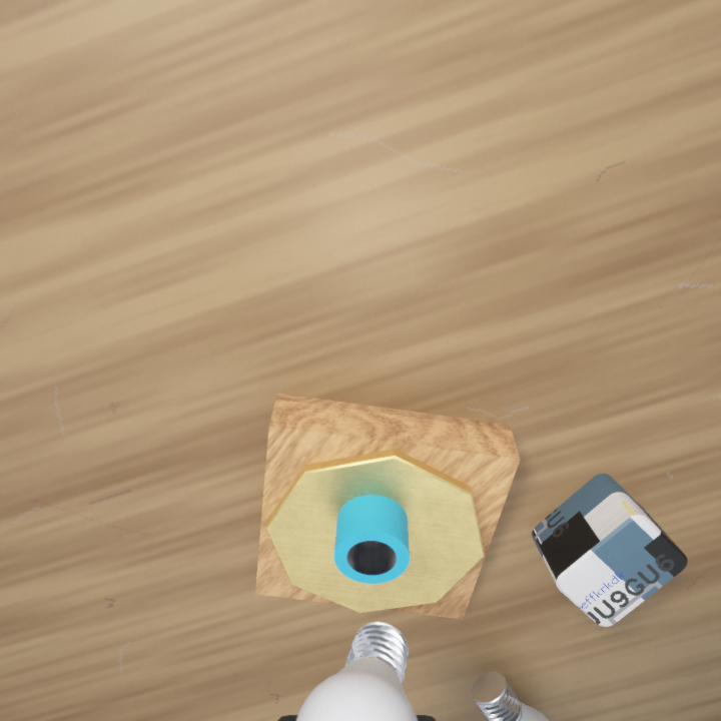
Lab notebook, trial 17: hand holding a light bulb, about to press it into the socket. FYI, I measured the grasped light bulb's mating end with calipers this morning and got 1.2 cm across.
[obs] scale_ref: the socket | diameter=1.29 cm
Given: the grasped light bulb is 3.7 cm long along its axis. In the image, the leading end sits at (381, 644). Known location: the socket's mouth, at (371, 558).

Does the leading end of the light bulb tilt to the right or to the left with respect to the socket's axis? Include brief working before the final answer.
Leading end at (381, 644)
10 mm back along its center line: (373, 677)
If it were straight, that would be at (381, 690)
The difference has a component of 8.4 px to the left
At about 5.04 px/mm, that's 8.4 / 5.04 = 1.7 mm
Its back end leans asin(1.7 / 10) = 10° that way, so its leading end points to the right
So: Right
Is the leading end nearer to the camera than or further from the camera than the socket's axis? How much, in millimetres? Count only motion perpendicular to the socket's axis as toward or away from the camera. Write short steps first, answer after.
Leading end at (381, 644), socket at (371, 558)
Gap along the axis ≈ 28.0 mm
Pushed straight in, it lands at (381, 544)
Its miss has a component of 14.5 px nearer to the camera
Scale that way ≈ 2.75 px/mm
Offset = 14.5 / 2.75 = 5.3 mm
So: Nearer, 5.3 mm
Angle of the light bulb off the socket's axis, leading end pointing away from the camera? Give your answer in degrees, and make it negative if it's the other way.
+18
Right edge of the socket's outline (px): (396, 558)
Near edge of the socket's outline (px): (371, 540)
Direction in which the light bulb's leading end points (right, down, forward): [0.20, -0.20, 0.96]
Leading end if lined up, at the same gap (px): (369, 659)
